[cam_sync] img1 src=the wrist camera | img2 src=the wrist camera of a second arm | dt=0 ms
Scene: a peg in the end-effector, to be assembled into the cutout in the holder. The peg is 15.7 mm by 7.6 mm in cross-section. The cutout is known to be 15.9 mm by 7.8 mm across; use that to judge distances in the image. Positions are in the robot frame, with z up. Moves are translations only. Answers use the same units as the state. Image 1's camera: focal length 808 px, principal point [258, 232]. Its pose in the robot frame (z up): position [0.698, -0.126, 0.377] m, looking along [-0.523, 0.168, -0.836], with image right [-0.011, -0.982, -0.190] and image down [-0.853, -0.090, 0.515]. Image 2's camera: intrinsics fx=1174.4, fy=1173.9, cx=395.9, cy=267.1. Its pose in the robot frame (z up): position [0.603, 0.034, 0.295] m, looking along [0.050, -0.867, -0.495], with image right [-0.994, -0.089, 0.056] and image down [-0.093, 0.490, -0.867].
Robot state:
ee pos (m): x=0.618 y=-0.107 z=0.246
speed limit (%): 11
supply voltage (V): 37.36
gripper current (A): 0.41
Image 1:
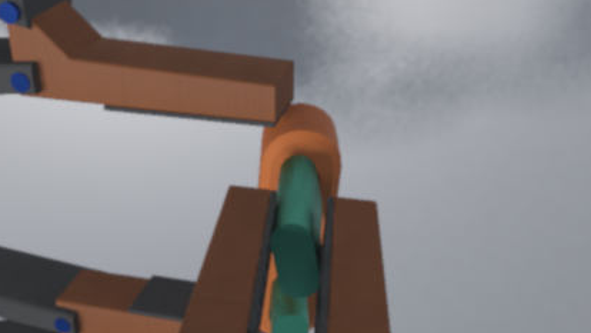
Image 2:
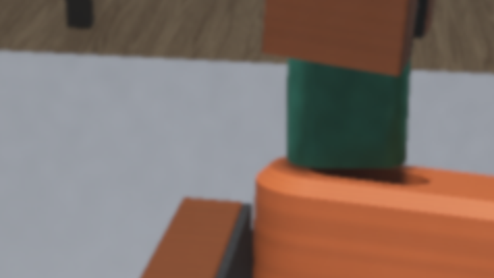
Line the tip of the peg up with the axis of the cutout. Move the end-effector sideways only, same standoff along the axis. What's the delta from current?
x=-0.003 y=0.000 z=0.000
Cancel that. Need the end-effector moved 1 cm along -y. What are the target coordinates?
x=0.618 y=-0.117 z=0.246
